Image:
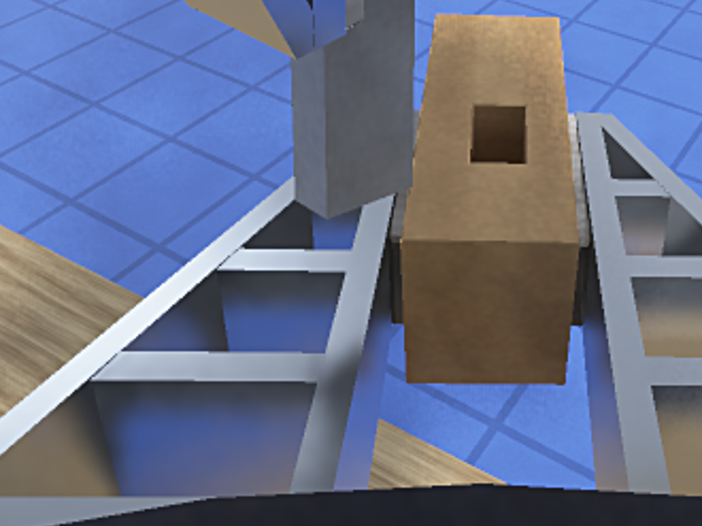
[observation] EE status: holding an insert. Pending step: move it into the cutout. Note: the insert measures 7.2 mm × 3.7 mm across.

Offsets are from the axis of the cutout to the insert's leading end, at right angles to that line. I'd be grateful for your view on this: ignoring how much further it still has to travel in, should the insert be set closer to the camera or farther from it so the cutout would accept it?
farther
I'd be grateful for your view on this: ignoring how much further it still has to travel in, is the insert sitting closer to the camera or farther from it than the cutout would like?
closer
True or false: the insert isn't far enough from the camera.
True
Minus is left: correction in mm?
11.0 mm
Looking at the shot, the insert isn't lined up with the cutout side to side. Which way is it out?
Left
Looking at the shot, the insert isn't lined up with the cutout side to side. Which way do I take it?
Right
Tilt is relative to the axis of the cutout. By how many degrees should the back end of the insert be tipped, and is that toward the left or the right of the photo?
2°, toward the left.
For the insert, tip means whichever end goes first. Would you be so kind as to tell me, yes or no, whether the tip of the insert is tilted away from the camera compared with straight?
No
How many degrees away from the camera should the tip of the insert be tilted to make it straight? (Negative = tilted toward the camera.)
14°
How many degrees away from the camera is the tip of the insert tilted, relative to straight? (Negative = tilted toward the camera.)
-14°
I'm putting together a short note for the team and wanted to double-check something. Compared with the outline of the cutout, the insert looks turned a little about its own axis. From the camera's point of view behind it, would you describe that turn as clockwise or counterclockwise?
Clockwise
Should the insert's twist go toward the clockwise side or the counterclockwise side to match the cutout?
counterclockwise
